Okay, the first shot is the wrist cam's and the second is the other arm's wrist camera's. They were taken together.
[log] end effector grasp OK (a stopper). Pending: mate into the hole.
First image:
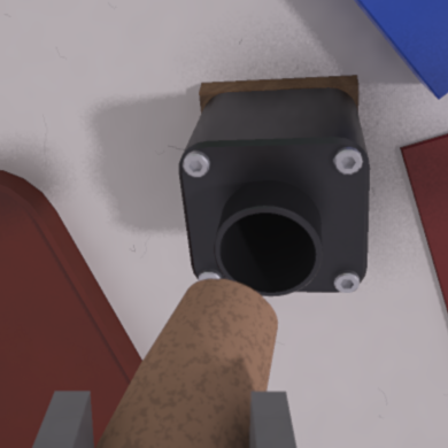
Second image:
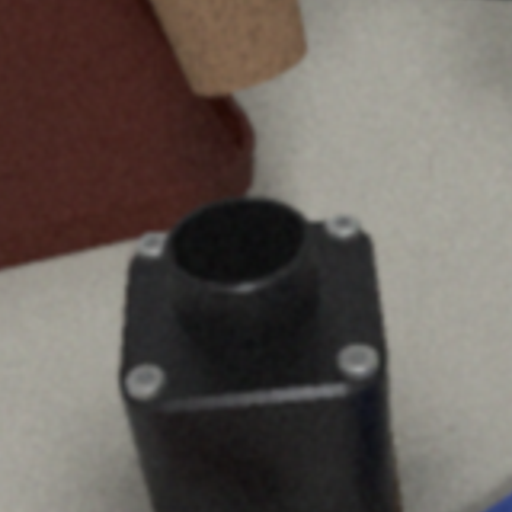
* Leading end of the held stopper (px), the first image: x=230, y=312
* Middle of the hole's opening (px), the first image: x=267, y=254
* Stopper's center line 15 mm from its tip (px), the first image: x=204, y=379
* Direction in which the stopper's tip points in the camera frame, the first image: [0.33, -0.60, 0.73]
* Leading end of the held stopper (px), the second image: x=249, y=68
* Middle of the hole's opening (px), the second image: x=237, y=240
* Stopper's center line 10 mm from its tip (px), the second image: x=229, y=4
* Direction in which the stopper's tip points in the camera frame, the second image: [0.29, 0.76, 0.58]
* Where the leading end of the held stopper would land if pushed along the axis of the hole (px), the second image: x=268, y=218
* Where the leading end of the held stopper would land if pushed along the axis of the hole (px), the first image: x=244, y=234
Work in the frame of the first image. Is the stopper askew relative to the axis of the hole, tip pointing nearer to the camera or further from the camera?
Nearer
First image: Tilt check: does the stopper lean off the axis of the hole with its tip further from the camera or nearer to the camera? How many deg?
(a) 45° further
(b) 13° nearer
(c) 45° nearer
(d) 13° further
b
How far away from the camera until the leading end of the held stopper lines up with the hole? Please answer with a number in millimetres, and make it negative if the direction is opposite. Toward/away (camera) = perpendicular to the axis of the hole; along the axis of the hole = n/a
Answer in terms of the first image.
+5
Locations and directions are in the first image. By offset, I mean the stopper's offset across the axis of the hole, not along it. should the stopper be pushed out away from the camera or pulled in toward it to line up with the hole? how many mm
pushed out away from the camera, 5 mm
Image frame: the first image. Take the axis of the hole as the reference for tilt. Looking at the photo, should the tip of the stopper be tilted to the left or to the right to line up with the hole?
To the left.
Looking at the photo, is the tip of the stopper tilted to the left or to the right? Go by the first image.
To the right.
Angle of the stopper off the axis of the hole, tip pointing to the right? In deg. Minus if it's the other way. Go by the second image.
+10
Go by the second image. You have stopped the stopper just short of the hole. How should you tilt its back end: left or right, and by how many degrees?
Right, 10°
